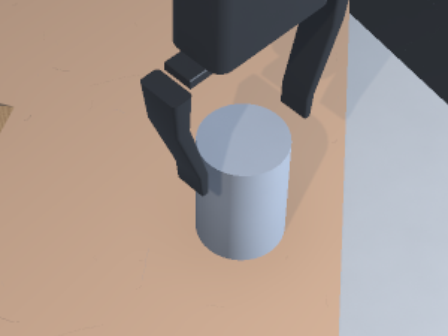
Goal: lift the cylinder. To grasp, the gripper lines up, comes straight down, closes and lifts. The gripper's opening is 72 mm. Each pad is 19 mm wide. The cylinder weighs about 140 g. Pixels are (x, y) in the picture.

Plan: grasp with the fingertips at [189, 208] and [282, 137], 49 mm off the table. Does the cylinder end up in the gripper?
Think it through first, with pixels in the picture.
Way in: clear.
The fingers overlap it by 25 mm from their tips.
Width at the pads: 50 mm
Once gripped, the pads press on it head-on.
Weight: about 140 g
Center of mass: [241, 183], 1 mm horizontally from the middle of where it's gripped
The pads can hold that.
Answer: Yes.
